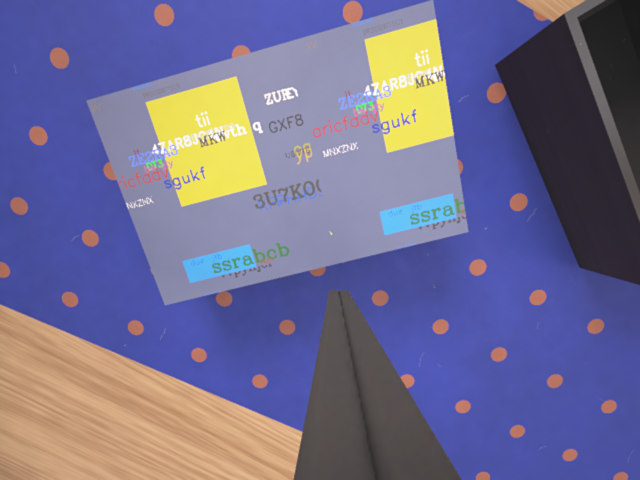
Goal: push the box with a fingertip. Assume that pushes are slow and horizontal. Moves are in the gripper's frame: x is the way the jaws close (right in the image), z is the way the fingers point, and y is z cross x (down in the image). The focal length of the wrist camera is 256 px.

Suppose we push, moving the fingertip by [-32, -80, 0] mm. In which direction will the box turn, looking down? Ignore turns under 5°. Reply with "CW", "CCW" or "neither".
neither
